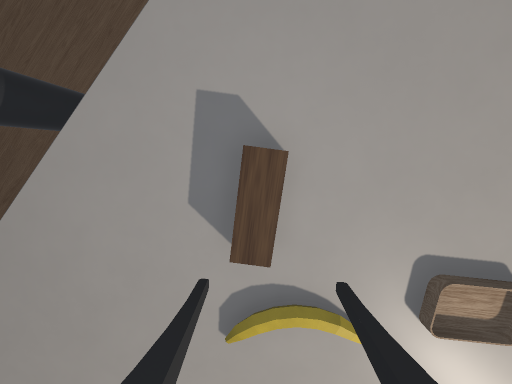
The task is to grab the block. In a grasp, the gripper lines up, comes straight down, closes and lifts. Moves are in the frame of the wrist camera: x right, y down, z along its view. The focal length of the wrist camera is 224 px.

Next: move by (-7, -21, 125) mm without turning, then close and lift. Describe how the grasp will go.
The fingers miss it, and close on air.

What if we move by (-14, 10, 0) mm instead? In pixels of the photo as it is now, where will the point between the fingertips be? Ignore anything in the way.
(243, 306)

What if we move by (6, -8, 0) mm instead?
(284, 268)

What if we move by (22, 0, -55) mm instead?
(382, 383)

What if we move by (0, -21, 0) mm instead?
(272, 241)
